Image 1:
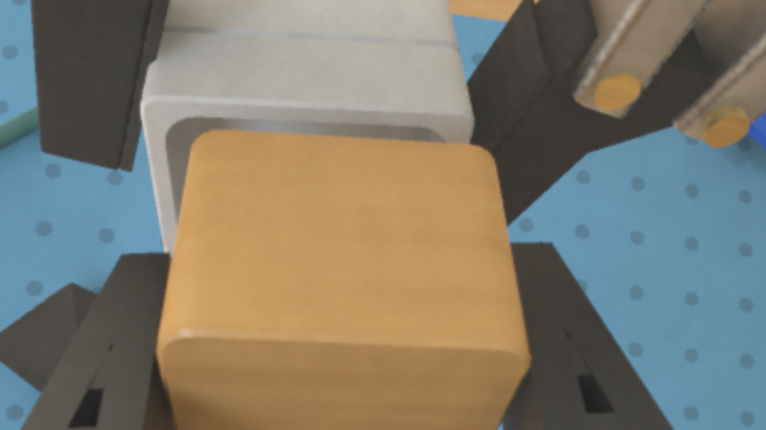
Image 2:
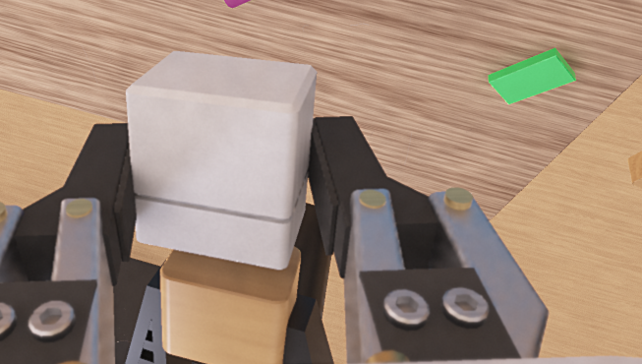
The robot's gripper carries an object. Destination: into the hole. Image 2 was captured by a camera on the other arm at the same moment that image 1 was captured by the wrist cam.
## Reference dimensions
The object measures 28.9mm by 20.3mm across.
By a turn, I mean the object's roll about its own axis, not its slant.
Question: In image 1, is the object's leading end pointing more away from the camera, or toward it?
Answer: away
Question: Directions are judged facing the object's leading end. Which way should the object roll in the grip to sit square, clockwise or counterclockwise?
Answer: clockwise
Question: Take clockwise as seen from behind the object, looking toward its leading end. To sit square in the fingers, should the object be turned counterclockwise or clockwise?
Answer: counterclockwise
